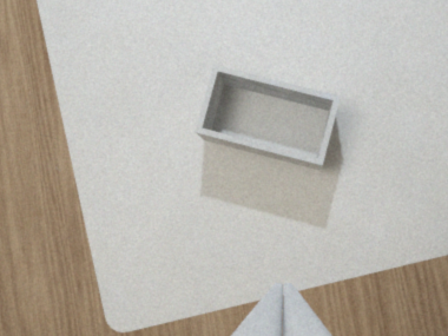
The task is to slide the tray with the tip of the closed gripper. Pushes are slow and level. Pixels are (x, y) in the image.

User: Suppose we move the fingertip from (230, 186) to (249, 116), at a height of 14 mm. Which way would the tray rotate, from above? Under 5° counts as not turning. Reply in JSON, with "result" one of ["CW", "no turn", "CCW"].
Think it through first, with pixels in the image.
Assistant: In the image, it goes mostly up.
The center of mass is at (268, 120).
The push's line passes left of the center of mass.
Pushing up, left of the center of mass, turns it clockwise.
Answer: {"result": "CW"}
